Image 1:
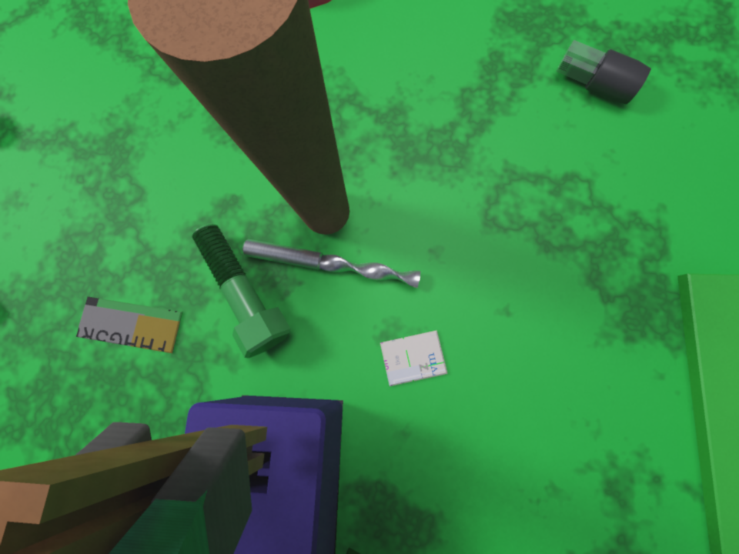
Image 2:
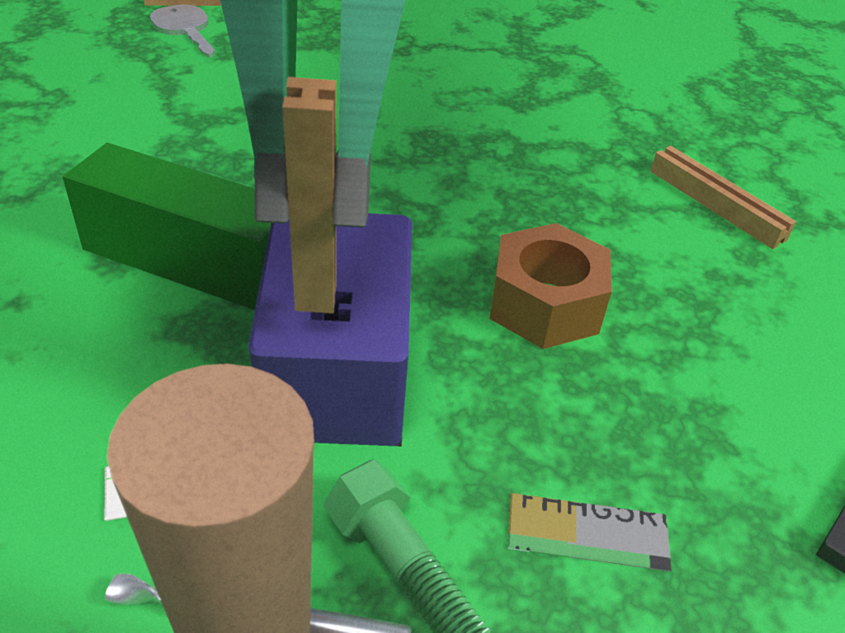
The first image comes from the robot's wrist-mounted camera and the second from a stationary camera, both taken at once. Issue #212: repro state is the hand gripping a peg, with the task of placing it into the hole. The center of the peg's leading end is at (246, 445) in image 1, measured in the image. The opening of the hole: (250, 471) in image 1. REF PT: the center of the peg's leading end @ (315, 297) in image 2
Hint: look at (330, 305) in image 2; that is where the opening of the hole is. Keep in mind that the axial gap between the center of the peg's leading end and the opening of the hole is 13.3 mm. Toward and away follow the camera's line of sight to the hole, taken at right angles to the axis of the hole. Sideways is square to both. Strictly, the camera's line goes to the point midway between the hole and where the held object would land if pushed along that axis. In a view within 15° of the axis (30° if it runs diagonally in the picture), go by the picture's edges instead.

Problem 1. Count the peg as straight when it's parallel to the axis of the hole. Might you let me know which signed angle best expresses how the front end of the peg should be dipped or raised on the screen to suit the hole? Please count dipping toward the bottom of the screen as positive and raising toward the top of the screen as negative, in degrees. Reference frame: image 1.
-3°
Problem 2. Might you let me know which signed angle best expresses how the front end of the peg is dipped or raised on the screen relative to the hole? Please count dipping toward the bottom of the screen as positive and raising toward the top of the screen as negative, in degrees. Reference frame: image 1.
+3°
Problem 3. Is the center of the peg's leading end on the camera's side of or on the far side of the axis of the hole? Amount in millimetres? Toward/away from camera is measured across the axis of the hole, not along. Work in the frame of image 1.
camera's side, 7.4 mm
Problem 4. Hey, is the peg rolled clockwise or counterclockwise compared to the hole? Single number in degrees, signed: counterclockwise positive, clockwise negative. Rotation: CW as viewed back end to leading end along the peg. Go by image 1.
0
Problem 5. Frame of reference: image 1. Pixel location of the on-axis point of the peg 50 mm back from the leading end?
(98, 498)
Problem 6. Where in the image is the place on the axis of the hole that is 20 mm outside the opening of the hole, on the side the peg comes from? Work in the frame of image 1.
(219, 492)
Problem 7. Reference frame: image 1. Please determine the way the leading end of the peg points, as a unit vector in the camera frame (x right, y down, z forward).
[0.07, 0.30, 0.95]
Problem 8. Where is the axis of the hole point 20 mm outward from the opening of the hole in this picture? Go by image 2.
(329, 253)
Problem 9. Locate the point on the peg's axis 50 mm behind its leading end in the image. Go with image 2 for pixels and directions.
(311, 146)
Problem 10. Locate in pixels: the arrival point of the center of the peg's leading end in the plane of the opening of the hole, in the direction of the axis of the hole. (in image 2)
(317, 330)
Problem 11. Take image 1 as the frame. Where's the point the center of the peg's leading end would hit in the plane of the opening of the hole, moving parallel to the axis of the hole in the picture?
(263, 437)
